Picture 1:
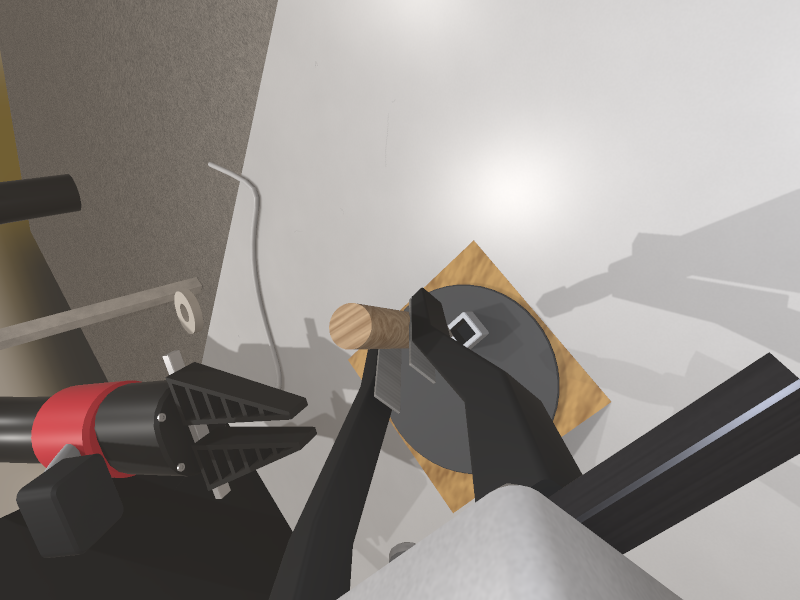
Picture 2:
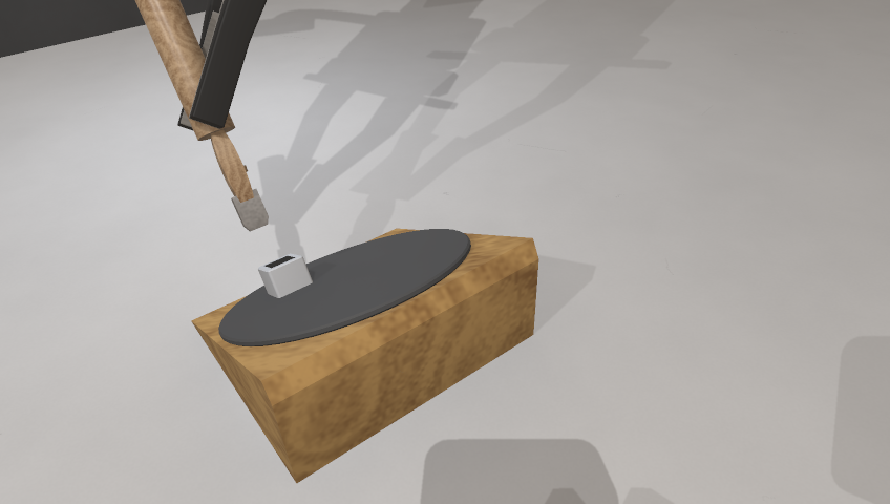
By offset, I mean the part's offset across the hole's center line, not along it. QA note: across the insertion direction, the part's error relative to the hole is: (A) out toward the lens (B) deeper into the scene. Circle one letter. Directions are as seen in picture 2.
A

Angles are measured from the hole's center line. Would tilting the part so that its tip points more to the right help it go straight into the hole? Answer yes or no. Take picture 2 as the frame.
no

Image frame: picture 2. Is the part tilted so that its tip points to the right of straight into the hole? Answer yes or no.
yes

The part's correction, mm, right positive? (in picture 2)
2.1 mm

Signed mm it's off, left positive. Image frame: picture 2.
2.1 mm

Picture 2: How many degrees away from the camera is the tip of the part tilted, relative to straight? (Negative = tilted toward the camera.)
-7°
